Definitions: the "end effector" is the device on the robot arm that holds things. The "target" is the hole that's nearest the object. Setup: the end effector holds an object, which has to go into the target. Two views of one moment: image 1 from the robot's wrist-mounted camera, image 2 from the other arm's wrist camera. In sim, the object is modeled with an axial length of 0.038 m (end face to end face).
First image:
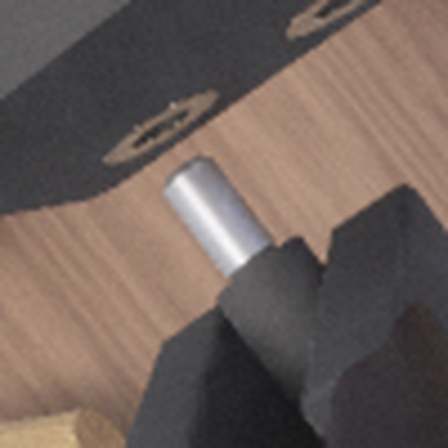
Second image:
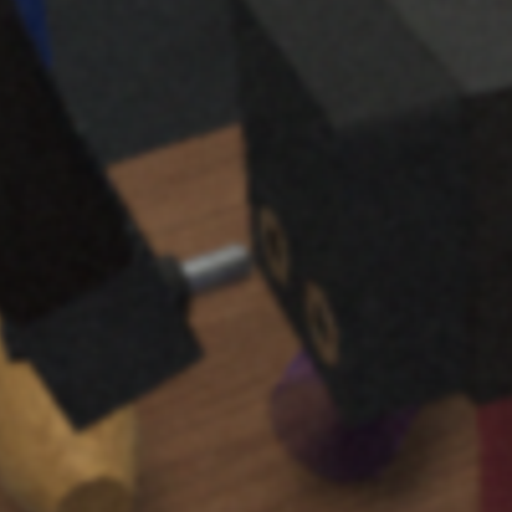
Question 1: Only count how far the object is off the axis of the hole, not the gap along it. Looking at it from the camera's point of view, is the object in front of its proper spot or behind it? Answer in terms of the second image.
behind
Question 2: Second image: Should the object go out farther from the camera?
No
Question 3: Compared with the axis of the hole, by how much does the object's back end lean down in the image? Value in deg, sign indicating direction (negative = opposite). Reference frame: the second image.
3
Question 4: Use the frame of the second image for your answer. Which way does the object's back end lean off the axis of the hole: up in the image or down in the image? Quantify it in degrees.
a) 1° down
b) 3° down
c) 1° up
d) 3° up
b
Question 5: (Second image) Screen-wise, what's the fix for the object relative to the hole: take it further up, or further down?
Take it further up on the screen.
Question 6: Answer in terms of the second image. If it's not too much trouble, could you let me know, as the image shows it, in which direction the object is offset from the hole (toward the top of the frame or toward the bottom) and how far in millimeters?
Toward the bottom of the frame, 1 mm
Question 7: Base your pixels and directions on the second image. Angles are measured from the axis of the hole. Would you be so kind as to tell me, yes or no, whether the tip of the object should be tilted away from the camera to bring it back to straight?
No
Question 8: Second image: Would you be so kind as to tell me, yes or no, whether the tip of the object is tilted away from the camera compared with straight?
Yes
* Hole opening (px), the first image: (161, 127)
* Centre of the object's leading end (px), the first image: (182, 169)
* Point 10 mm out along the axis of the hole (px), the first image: (221, 225)
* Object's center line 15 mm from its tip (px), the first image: (285, 303)
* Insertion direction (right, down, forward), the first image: [-0.54, -0.84, 0.00]
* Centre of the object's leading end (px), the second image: (249, 260)
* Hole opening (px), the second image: (274, 245)
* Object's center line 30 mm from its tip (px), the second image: (55, 326)
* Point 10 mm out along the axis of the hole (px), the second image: (209, 262)
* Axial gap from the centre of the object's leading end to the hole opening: 4 mm
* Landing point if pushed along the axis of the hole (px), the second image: (272, 254)
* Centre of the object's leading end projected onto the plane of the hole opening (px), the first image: (161, 134)
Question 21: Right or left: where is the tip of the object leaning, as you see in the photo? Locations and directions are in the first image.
left
